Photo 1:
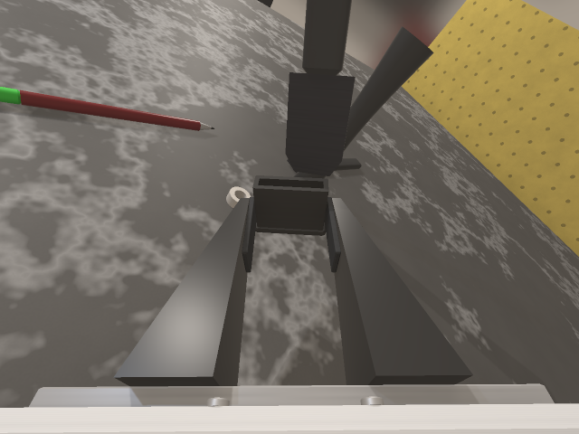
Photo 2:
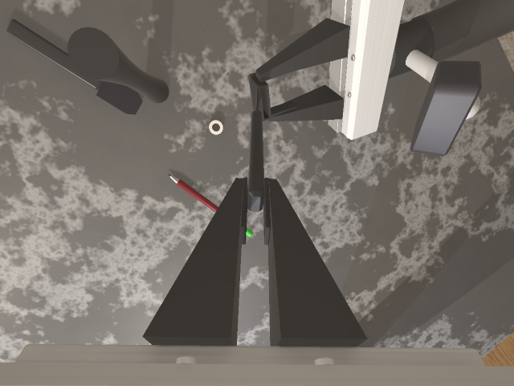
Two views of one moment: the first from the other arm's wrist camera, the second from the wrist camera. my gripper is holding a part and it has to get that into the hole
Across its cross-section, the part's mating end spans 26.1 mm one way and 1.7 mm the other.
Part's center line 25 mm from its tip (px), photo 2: (256, 109)
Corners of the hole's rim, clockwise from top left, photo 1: (259, 178), (323, 181), (323, 188), (257, 185)
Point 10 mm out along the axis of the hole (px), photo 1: (291, 164)
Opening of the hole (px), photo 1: (291, 183)
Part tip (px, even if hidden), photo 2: (256, 96)
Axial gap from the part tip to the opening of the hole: 0.5 mm
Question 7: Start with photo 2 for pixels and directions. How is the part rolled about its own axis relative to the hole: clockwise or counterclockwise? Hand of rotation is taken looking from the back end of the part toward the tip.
Clockwise
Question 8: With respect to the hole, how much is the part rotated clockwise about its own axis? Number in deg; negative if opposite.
12
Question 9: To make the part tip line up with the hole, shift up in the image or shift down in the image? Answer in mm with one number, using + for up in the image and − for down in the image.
-8.2
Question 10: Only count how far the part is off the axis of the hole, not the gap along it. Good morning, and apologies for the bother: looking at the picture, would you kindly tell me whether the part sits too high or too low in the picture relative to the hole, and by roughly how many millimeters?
Too high, by 8.2 mm
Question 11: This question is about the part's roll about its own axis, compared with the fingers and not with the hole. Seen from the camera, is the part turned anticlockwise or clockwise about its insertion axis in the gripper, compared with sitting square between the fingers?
Clockwise
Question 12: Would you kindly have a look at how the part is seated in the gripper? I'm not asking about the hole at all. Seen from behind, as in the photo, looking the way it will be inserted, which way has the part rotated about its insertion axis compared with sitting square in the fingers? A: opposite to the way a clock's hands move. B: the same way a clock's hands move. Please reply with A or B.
B
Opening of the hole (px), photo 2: (265, 103)
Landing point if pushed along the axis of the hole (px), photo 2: (256, 96)
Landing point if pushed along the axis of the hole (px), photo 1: (311, 174)
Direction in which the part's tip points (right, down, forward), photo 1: [-0.06, 0.87, 0.49]
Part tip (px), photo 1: (311, 173)
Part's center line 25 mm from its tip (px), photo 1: (317, 117)
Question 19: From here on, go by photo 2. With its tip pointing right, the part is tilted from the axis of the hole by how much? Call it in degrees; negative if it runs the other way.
17
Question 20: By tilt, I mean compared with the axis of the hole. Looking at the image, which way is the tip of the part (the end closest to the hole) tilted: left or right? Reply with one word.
right
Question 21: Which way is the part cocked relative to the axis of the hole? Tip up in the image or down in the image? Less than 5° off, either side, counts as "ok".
ok
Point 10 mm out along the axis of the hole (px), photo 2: (268, 108)
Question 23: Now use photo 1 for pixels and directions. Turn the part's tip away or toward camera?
away
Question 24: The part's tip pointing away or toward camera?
toward
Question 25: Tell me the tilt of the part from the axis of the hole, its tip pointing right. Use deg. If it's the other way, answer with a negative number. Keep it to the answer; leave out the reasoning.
-2
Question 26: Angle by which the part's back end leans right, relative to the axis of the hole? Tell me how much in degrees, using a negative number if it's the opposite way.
2
